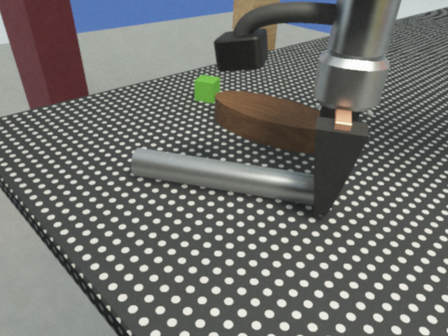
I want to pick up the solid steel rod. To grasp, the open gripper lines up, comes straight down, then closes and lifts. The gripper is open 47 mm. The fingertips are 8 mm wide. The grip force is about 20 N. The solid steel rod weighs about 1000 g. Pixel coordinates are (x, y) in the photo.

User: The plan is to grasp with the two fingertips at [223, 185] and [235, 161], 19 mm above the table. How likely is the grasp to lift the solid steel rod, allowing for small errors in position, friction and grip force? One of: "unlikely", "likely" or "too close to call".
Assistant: too close to call
